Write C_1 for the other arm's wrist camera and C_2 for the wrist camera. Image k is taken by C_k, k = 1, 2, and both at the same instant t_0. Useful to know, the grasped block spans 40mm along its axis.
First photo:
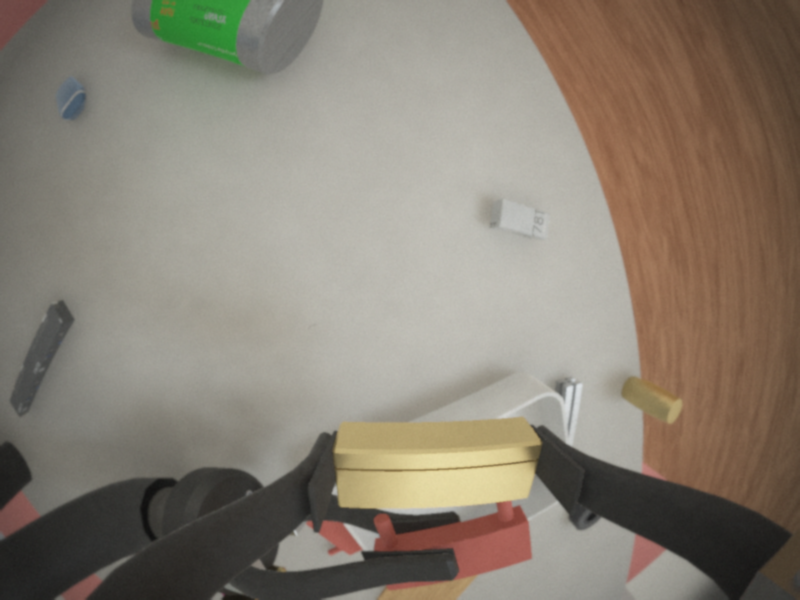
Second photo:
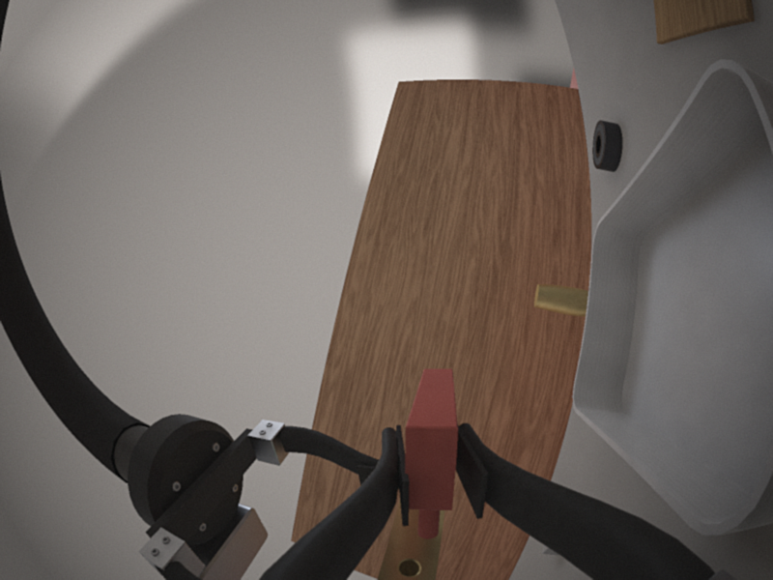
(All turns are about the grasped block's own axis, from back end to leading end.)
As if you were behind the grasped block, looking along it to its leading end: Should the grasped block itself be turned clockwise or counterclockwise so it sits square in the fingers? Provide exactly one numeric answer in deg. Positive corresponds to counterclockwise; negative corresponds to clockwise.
11
